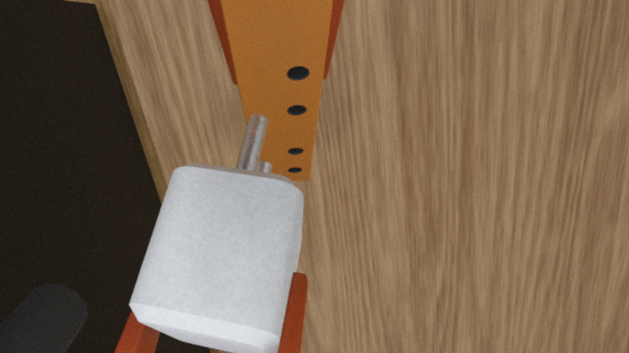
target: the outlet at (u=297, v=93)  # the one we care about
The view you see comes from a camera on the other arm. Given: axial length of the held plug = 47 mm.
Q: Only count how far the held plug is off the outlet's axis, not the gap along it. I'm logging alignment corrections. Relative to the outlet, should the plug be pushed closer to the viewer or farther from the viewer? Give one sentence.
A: It should be pushed farther from the viewer.

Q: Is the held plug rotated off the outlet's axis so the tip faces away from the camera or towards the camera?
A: Away

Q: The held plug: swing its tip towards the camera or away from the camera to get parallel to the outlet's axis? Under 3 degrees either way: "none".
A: Towards

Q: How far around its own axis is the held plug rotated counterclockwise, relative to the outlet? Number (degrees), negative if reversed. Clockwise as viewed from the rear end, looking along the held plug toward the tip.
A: +1

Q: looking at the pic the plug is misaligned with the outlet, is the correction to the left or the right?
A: to the right

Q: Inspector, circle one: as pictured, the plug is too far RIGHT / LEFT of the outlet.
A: Left

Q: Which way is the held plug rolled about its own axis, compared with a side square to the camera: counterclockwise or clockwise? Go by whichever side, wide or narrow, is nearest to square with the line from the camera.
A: Counterclockwise

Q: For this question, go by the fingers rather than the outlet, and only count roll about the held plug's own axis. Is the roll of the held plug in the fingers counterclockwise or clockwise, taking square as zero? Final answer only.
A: Clockwise

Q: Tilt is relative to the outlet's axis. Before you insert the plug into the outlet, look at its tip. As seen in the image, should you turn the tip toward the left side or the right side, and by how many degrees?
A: The left side, 13 degrees

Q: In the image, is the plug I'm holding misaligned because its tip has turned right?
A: Yes

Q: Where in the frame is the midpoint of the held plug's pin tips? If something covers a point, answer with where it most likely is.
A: (262, 143)

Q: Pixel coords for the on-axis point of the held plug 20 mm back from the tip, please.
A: (243, 218)

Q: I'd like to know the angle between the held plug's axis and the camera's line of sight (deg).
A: 58

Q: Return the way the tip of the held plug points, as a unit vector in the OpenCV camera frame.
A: [0.21, -0.91, 0.37]

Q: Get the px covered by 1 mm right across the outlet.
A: 3.4

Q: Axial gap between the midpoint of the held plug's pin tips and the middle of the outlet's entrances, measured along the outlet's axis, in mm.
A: 24.5 mm

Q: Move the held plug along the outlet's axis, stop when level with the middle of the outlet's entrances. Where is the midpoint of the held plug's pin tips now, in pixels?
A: (260, 56)
